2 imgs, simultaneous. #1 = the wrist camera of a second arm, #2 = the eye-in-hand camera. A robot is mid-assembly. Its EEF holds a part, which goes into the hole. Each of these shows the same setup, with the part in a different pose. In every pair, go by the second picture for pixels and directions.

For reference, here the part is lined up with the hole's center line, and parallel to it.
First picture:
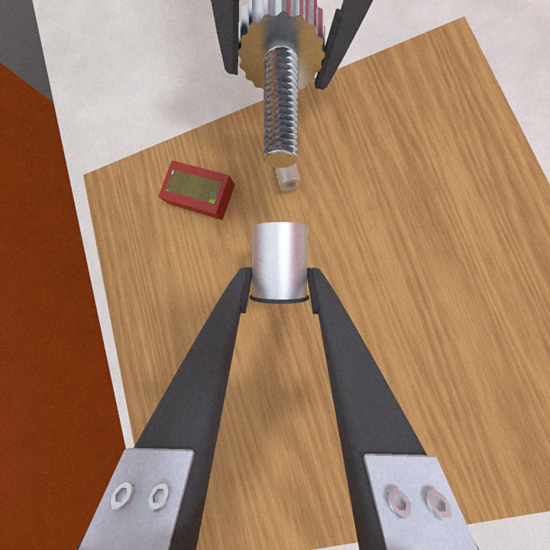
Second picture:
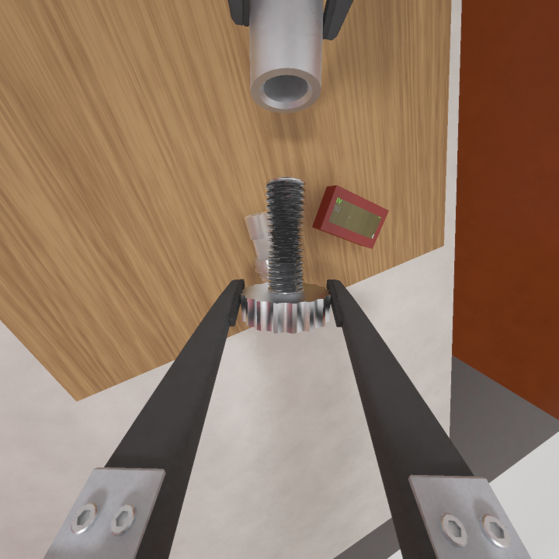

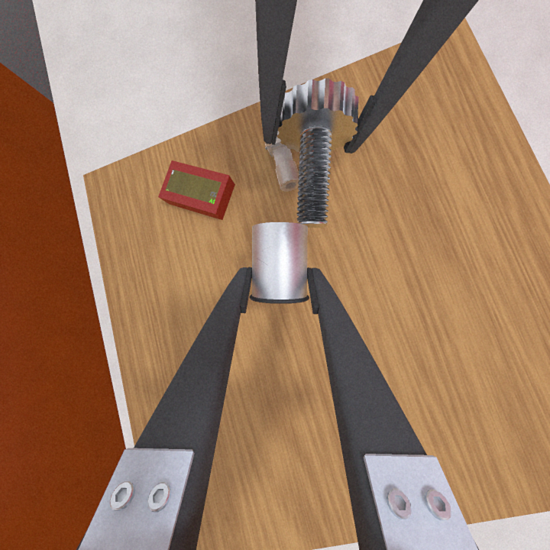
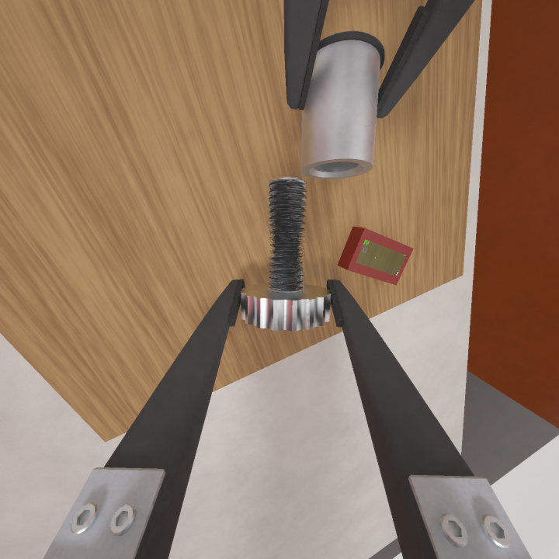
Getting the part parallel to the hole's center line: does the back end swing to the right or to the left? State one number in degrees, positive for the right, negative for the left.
1
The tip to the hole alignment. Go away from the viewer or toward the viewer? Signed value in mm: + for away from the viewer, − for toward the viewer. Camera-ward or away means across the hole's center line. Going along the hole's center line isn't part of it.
-5
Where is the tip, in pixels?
(287, 182)
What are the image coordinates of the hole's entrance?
(335, 170)
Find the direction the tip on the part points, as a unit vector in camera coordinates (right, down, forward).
[0.02, -0.99, -0.15]

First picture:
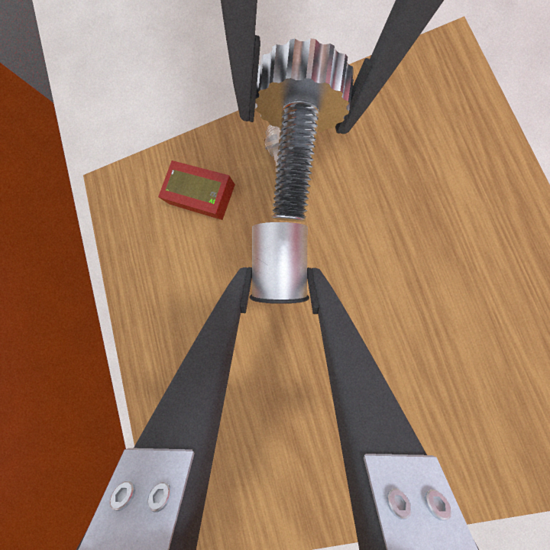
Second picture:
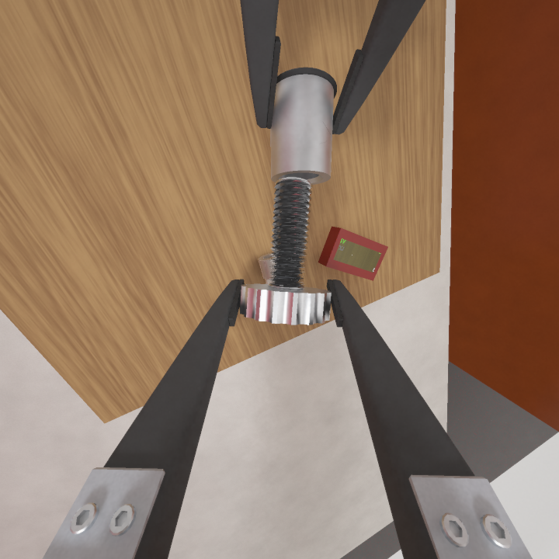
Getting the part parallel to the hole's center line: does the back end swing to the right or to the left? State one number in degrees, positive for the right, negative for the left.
4
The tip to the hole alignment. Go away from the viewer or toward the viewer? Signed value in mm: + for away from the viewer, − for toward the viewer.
5
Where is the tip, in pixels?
(293, 184)
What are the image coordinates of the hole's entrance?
(300, 179)
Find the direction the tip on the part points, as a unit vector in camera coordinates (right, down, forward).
[0.07, -1.00, -0.04]

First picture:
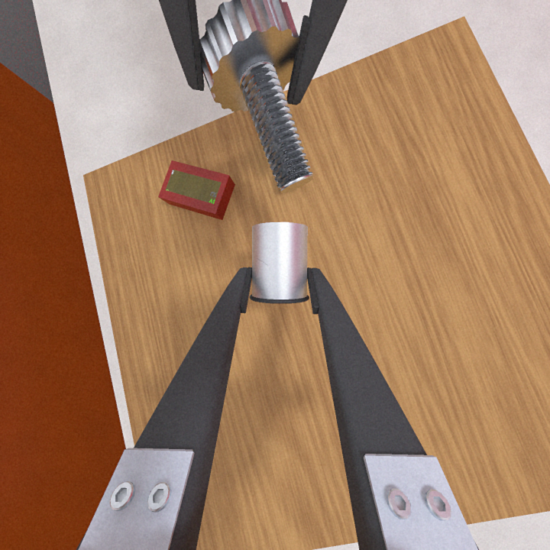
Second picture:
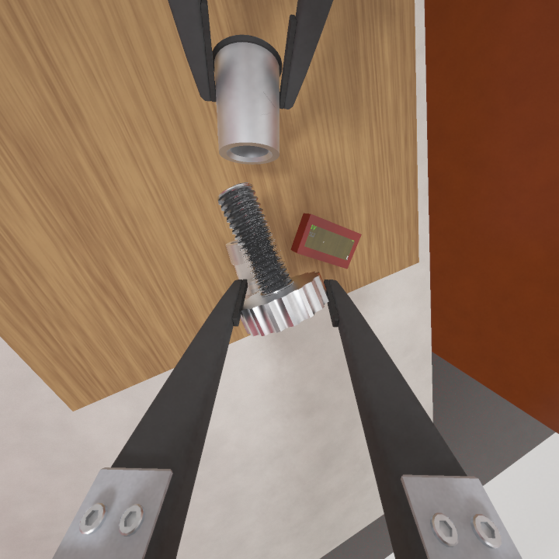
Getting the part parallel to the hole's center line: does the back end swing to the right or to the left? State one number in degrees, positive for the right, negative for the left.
-22
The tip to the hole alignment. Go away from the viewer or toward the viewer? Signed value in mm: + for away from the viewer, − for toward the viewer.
9
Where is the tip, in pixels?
(234, 191)
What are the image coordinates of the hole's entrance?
(249, 154)
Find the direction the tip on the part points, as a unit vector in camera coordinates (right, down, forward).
[-0.40, -0.91, -0.13]

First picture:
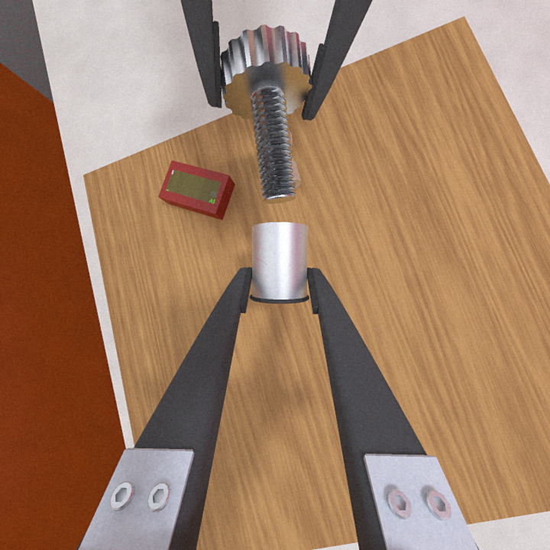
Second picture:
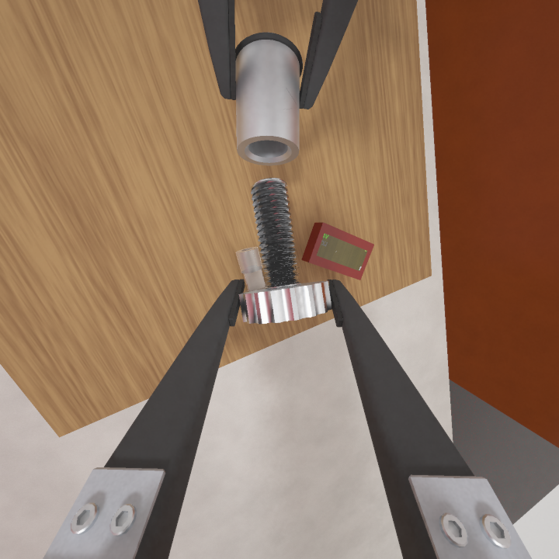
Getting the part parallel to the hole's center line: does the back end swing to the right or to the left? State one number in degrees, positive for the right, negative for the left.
-8
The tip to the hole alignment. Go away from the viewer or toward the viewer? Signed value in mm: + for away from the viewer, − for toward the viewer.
-2
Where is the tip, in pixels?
(268, 185)
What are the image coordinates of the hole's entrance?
(268, 152)
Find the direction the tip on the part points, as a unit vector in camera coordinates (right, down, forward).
[-0.15, -0.99, 0.00]

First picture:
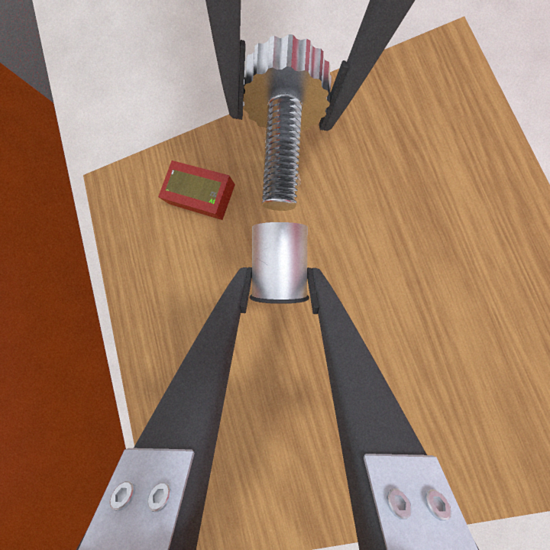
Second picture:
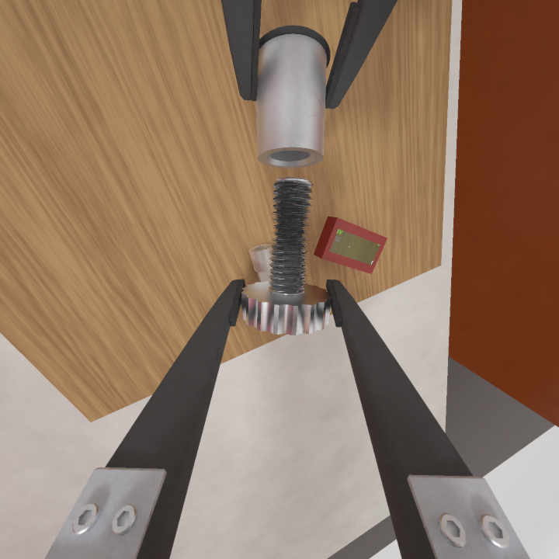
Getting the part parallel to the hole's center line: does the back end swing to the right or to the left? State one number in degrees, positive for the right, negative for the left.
3
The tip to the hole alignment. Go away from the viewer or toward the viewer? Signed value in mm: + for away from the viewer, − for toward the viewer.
4
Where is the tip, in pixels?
(292, 181)
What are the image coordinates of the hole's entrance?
(290, 159)
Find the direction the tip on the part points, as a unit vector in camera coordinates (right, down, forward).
[0.05, -0.98, -0.22]
